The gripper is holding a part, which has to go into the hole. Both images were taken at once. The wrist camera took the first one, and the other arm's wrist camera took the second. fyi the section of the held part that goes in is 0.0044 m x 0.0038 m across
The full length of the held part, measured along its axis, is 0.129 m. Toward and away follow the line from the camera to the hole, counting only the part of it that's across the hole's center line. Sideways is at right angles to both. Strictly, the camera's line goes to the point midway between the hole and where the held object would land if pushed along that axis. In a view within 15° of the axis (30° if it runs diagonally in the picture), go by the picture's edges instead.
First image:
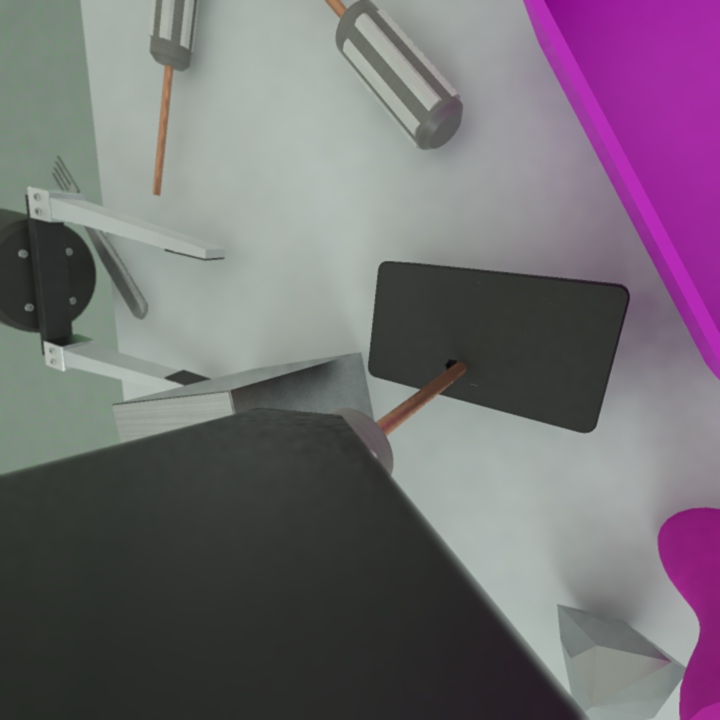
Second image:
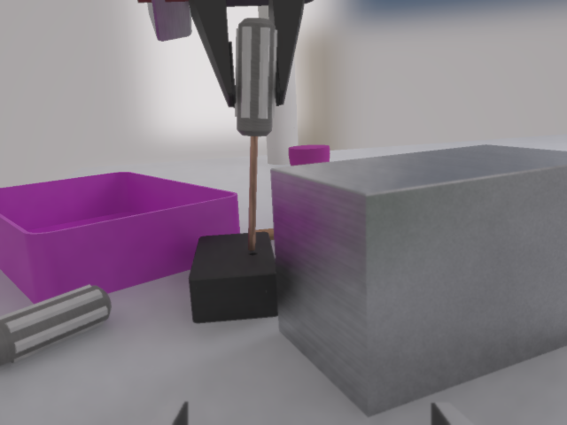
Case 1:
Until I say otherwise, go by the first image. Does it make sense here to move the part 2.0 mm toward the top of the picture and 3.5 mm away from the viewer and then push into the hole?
No. Swing the part's rear end 3.6° toward the top of the picture and 3.3° toward the viewer, pivoting on its tip. Twist it 18.3° clockwise, as seen from its rear end. Then make that move, and guide it straight in.

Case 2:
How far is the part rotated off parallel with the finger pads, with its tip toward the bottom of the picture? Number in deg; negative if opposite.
-4.8

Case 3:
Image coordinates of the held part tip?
(461, 367)

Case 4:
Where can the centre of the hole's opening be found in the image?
(451, 366)

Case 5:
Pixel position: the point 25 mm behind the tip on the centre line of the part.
(433, 388)

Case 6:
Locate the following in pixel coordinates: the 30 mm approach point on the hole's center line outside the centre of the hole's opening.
(417, 383)

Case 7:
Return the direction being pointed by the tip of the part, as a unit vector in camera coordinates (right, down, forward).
[0.55, -0.25, 0.80]

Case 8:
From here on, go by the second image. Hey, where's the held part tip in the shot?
(251, 250)

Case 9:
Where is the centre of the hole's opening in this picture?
(253, 253)

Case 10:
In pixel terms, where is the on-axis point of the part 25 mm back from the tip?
(252, 208)

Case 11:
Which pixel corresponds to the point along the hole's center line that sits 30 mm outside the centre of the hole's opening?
(249, 203)

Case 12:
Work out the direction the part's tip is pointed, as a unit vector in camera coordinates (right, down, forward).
[-0.04, 0.97, 0.22]

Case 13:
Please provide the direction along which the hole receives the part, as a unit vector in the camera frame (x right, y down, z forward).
[0.05, 0.97, 0.23]

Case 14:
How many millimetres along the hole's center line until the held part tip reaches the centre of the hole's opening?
1.1 mm

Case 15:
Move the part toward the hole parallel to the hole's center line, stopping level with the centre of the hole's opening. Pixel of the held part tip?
(251, 251)

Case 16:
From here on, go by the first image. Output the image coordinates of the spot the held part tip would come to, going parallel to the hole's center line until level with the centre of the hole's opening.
(462, 366)
